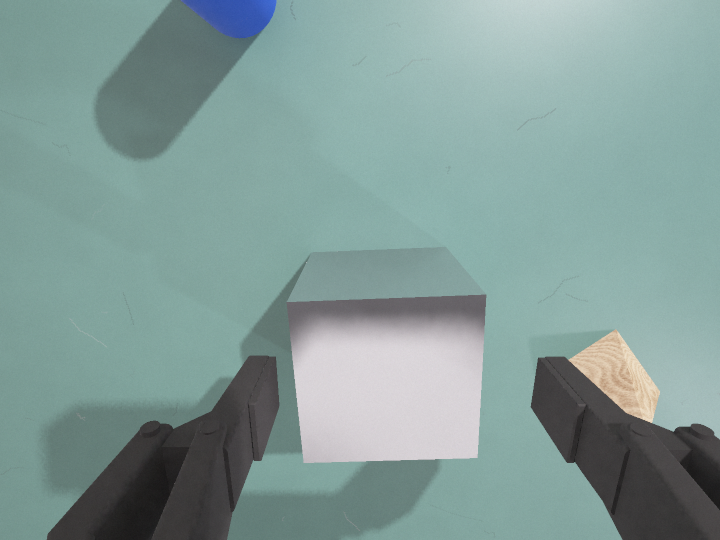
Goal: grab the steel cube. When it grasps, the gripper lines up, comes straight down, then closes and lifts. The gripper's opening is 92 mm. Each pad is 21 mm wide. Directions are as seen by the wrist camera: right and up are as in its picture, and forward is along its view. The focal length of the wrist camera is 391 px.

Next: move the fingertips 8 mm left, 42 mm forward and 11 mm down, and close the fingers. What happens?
It swings in the fingers, since they grip too far from its center of mass.

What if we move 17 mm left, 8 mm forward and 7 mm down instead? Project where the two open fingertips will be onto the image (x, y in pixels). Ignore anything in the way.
(237, 394) and (479, 395)

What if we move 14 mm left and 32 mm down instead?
(240, 471) and (495, 472)

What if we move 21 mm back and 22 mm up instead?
(264, 328) and (563, 329)

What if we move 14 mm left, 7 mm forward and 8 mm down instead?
(245, 396) and (488, 397)
